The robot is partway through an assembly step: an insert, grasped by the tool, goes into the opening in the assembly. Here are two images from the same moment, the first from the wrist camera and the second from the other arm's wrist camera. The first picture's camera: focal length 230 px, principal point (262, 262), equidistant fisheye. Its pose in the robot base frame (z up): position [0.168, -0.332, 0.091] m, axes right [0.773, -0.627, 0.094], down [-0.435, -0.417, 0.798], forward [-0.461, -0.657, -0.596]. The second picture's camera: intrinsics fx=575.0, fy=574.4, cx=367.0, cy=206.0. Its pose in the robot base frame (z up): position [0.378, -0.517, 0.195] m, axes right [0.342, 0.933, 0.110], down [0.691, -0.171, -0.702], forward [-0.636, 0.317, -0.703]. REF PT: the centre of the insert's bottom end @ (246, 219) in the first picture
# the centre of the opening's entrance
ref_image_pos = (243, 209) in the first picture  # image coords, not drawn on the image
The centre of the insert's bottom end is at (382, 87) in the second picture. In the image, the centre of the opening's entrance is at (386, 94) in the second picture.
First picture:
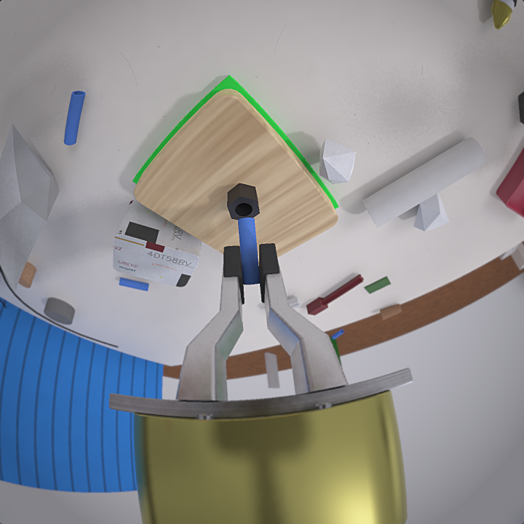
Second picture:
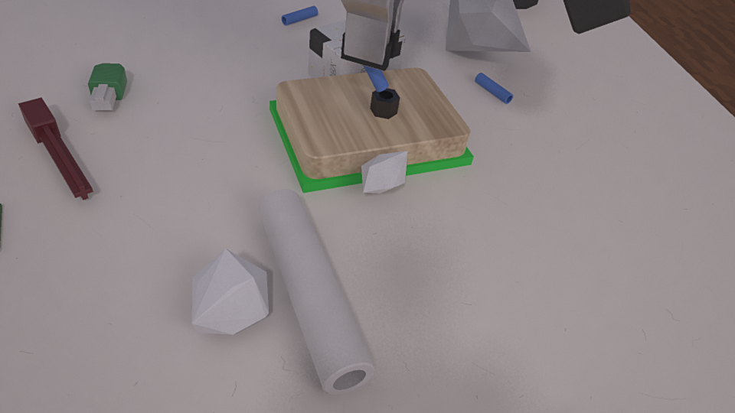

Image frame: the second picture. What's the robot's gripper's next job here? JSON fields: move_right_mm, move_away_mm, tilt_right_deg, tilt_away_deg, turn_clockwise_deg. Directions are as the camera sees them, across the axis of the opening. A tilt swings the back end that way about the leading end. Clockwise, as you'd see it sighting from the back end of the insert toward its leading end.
{"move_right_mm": 2.6, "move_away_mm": 0.3, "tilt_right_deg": 34, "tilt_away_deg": -7, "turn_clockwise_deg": 0}
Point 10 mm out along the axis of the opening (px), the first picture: (244, 223)
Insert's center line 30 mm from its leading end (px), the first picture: (251, 282)
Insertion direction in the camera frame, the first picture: [-0.09, -0.80, 0.60]
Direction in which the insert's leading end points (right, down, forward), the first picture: [-0.09, -0.99, 0.04]
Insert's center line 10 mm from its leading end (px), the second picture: (375, 73)
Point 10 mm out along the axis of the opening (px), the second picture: (388, 80)
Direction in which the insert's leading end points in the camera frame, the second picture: [0.44, 0.74, 0.51]
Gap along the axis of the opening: 4.5 mm
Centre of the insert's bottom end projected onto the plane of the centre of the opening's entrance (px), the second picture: (381, 94)
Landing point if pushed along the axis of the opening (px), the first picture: (245, 213)
